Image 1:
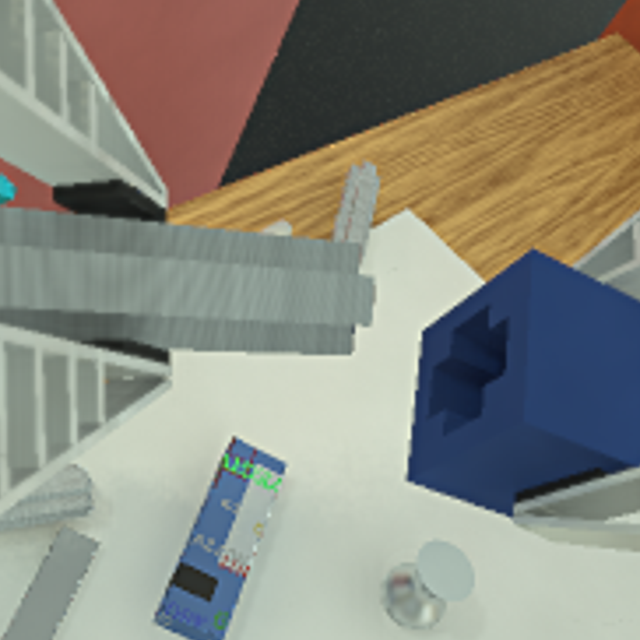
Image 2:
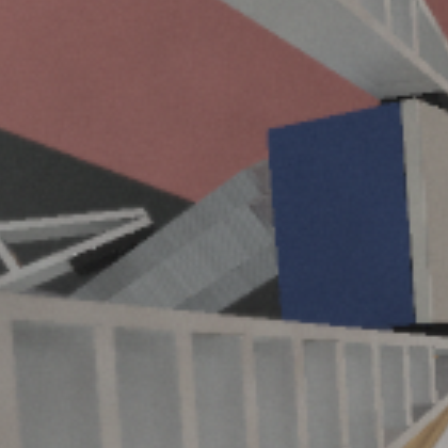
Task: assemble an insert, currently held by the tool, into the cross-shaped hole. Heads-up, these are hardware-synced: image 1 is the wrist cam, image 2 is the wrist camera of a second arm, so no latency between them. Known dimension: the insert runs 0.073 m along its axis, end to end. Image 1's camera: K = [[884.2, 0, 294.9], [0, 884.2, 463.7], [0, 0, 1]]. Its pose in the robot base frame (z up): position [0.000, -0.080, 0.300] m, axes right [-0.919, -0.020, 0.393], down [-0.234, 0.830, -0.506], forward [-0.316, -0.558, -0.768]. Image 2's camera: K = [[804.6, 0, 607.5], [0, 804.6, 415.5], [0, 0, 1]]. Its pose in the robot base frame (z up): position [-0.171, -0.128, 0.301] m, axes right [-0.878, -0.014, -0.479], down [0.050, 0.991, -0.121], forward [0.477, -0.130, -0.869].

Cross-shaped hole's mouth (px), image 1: (466, 370)
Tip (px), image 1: (346, 299)
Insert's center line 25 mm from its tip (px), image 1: (209, 290)
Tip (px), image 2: (290, 204)
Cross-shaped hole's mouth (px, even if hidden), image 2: (345, 242)
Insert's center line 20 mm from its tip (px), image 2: (221, 251)
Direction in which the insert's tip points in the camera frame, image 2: [0.84, -0.35, -0.41]
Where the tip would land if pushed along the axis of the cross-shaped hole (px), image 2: (372, 192)
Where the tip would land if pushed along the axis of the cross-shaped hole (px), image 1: (442, 340)
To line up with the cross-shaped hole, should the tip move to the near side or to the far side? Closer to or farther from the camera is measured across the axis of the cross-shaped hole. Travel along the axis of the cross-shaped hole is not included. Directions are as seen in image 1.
Near side
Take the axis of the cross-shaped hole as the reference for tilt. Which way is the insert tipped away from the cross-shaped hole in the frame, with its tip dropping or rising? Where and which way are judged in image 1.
rising
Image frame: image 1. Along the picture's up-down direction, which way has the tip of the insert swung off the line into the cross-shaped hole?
Upward
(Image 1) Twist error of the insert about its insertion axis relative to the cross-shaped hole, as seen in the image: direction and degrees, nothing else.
clockwise 28°
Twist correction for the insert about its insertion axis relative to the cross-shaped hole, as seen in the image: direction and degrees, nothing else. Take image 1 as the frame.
counterclockwise 28°
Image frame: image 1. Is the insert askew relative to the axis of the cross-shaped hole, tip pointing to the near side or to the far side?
Far side
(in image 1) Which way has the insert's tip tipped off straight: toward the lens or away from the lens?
Away from the lens, by 12°.
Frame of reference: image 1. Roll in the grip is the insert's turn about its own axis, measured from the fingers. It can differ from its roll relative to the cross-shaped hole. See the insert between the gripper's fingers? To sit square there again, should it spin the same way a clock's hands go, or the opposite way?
It should spin the opposite way to a clock's hands, by 11°.
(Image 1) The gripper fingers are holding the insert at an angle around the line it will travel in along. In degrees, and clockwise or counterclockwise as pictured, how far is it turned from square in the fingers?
11 degrees, clockwise
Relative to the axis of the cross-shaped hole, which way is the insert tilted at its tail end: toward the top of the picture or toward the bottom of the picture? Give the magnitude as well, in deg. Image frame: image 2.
20° down
